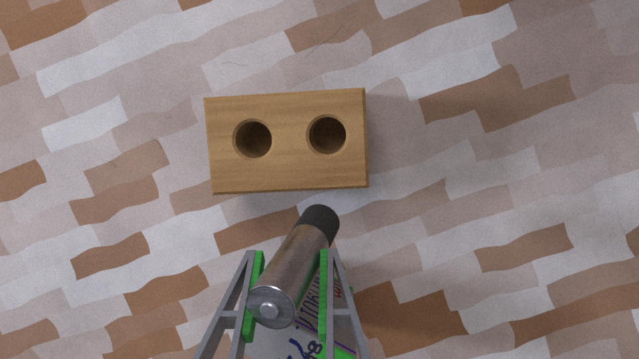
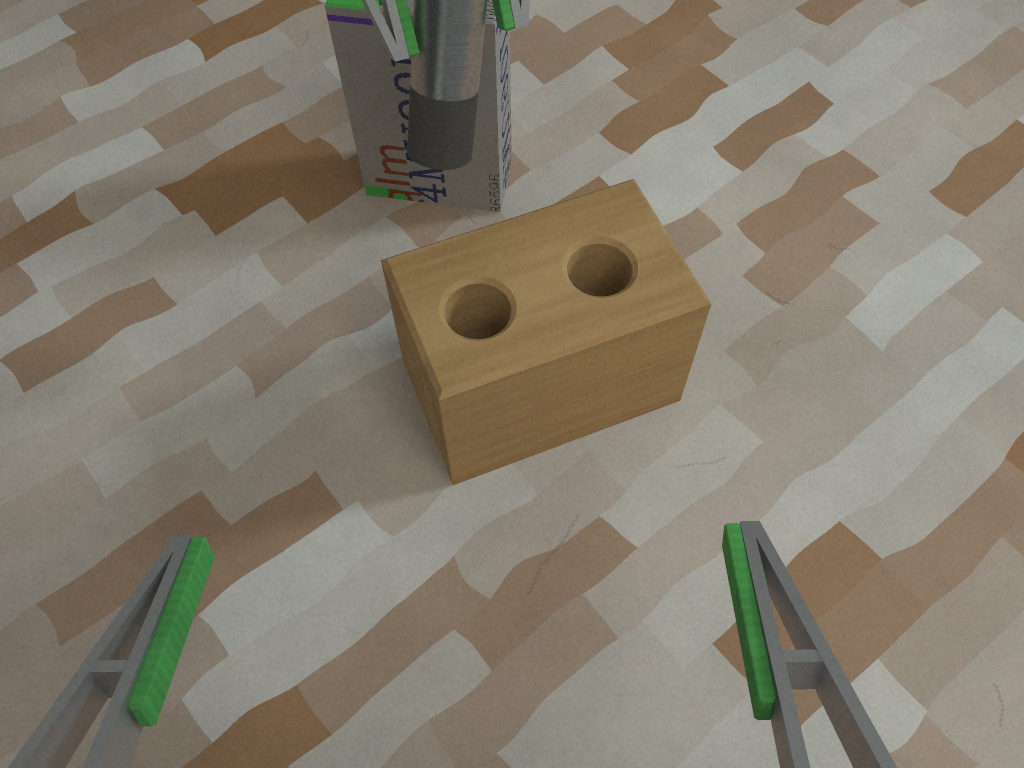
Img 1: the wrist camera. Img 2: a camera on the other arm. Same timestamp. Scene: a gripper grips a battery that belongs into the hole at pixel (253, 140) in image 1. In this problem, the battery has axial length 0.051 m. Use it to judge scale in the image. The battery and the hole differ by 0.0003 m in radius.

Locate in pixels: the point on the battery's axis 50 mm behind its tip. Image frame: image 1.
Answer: [270, 308]

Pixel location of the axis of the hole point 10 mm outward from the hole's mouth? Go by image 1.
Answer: [247, 141]

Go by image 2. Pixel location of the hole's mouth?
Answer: [600, 266]

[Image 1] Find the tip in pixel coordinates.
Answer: [320, 221]

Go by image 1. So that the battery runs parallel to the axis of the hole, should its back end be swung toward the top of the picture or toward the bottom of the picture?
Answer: Up

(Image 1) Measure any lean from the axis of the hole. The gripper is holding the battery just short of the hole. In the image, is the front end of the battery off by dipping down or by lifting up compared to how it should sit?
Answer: up

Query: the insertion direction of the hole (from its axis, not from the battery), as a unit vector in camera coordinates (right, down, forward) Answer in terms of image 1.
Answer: [0.06, -0.14, 0.99]

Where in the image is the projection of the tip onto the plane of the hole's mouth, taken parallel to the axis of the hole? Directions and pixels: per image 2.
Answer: [445, 205]

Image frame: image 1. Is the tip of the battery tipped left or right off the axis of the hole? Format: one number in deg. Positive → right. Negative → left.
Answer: 12.6

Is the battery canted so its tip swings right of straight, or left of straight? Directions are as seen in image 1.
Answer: Right

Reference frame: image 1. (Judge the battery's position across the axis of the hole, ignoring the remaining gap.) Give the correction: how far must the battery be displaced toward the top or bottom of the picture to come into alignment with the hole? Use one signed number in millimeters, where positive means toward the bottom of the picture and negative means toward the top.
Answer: -28.7 mm

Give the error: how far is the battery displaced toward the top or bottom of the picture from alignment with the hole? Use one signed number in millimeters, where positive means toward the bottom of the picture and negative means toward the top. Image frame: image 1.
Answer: +28.7 mm

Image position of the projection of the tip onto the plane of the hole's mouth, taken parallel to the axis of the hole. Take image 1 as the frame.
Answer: [323, 211]

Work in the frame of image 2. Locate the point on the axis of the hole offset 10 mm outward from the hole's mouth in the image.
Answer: [603, 238]

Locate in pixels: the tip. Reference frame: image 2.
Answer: [439, 154]

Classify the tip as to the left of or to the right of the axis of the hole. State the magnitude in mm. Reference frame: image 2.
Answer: Left, 35.8 mm
